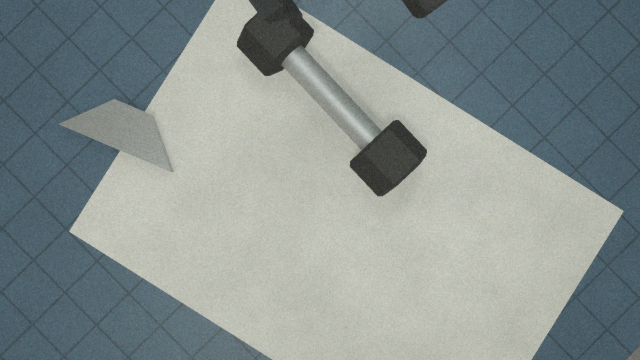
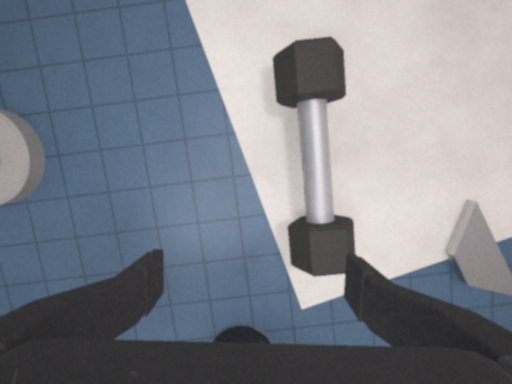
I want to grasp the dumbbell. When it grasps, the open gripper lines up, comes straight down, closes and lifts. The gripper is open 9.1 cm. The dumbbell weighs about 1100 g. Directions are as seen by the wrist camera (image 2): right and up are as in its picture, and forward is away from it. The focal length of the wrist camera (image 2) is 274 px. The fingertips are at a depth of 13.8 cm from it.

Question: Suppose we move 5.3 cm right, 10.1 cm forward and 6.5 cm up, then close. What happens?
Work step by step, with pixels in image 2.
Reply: Open fingertips: (263, 163) and (368, 165)
Their height above the table: 1.9 cm
Way in: clear.
The fingers overlap it by 1.8 cm from their tips.
Width at the pads: 2.6 cm
Once gripped, the pads press on it about 5° from head-on.
Weight: about 1100 g
Center of mass: (315, 162), 0.2 cm horizontally from the middle of where it's gripped
The pads can hold that.
Answer: It's held firmly, and lifts cleanly.

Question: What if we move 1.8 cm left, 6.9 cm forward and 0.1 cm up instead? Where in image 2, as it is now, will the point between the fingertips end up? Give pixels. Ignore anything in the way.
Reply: (231, 244)

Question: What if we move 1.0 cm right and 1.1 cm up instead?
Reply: (274, 252)

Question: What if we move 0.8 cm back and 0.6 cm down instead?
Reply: (254, 291)

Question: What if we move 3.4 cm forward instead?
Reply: (254, 257)

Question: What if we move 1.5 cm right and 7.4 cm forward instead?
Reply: (274, 244)

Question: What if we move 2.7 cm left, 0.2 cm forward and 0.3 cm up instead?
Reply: (201, 265)

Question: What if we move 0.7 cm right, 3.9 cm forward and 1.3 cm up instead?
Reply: (266, 235)

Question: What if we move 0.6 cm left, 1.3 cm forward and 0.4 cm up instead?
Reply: (243, 259)
